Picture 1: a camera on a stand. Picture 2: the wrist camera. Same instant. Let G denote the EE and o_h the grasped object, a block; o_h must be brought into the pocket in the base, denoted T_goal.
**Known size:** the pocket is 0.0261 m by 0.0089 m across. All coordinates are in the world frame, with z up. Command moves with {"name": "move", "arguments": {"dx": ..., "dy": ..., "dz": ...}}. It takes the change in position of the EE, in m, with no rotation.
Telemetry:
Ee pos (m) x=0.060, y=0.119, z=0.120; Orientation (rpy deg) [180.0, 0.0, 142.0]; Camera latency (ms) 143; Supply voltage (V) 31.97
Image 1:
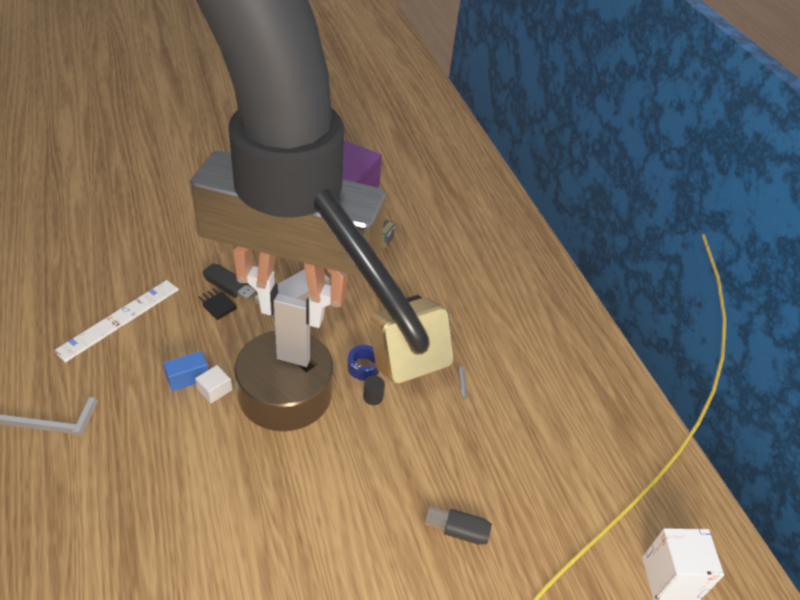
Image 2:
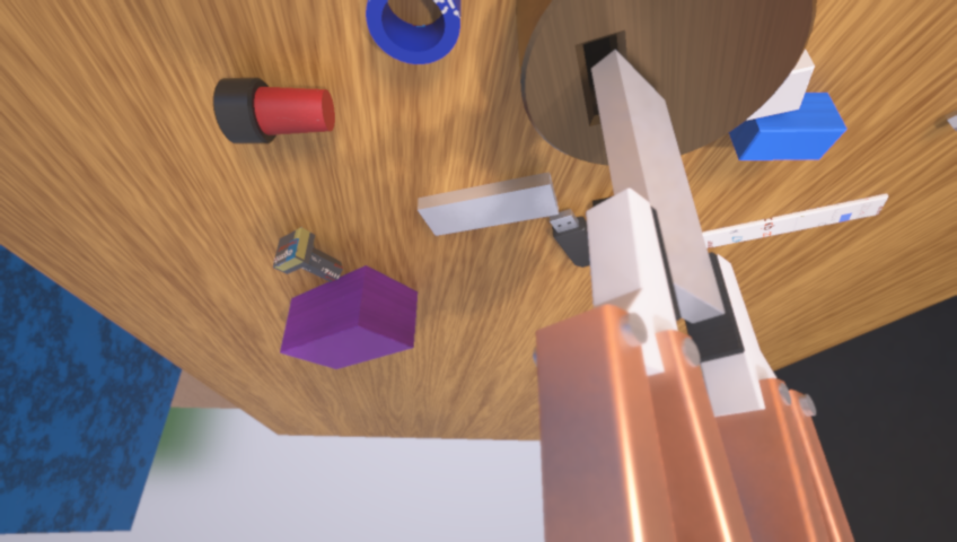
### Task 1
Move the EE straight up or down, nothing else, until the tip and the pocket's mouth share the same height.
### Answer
{"name": "move", "arguments": {"dx": 0.000, "dy": 0.000, "dz": -0.003}}
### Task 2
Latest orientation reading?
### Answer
[180.0, 0.0, 142.0]
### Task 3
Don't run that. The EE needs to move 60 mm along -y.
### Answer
{"name": "move", "arguments": {"dx": 0.000, "dy": -0.060, "dz": 0.000}}
